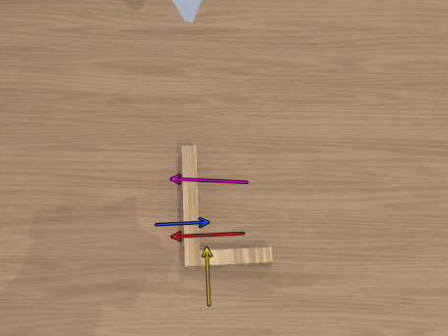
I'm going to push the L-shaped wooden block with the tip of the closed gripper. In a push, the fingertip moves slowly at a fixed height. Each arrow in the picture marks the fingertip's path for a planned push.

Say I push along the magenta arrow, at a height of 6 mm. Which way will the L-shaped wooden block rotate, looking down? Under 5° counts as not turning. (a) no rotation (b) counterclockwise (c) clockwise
b
